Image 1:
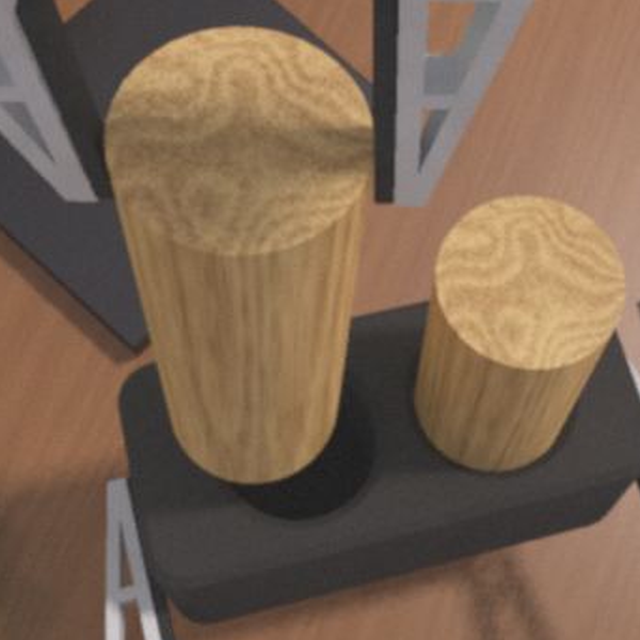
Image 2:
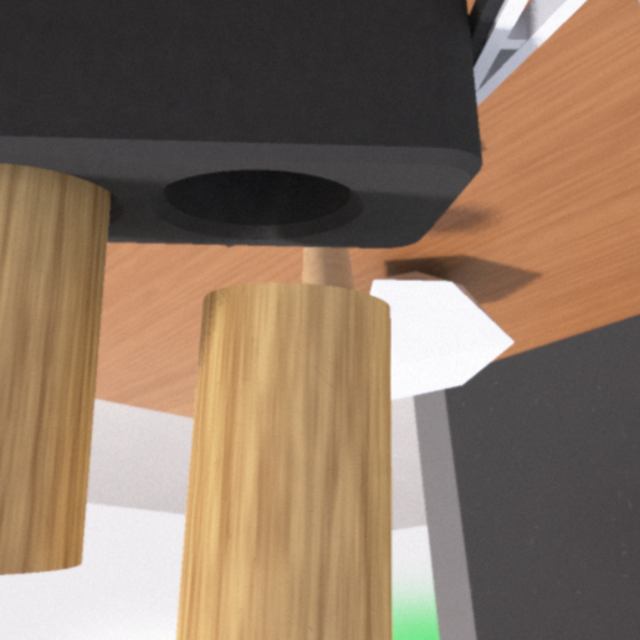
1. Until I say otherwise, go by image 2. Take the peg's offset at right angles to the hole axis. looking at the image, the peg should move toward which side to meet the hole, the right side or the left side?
the left side
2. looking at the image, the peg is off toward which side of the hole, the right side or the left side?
the right side
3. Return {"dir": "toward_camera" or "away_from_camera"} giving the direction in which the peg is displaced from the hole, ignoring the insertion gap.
{"dir": "away_from_camera"}
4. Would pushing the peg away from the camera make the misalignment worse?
Yes
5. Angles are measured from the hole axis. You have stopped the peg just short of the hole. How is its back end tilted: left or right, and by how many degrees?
Left, 3°
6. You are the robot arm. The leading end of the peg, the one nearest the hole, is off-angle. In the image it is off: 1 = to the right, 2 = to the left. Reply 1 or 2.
1
